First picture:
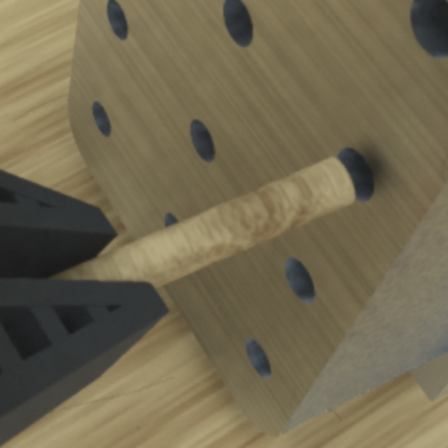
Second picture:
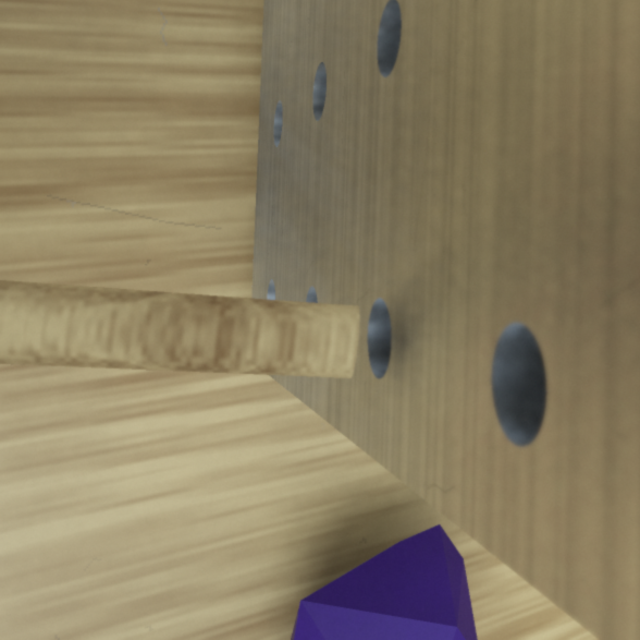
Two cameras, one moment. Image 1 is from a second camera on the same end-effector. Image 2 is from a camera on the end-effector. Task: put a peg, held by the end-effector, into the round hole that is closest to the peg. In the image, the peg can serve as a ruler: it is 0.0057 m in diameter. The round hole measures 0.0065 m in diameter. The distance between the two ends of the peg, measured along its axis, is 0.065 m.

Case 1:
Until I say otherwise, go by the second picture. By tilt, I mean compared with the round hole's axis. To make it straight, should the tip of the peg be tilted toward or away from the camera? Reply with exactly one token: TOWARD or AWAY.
AWAY
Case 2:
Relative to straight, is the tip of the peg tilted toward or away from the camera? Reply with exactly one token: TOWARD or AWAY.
TOWARD
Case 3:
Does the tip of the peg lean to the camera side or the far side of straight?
It leans to the camera side, by 9°.
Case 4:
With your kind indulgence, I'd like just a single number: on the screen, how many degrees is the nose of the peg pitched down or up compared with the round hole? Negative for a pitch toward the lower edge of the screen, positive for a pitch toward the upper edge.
-5°
